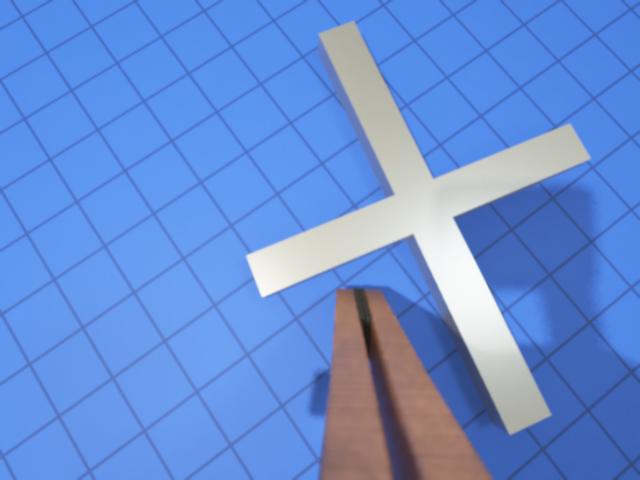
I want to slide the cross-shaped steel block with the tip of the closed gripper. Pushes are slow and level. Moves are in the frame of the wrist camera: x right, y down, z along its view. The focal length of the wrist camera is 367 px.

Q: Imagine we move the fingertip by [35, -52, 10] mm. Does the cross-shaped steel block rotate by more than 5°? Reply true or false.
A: false
